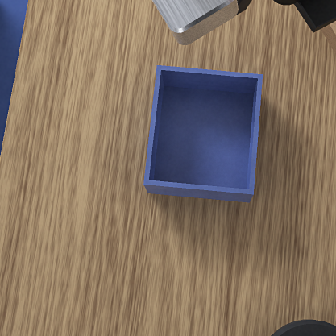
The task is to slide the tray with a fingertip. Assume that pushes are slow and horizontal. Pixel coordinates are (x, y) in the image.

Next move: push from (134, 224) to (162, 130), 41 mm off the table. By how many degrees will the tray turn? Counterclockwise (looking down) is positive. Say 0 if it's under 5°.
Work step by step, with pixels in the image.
In the image, it goes mostly up.
The center of mass is at (204, 136). Projected to the push's height, it's at (204, 130).
The push's line passes left of the center of mass.
Pushing up, left of the center of mass, turns it clockwise.
Answer: -29
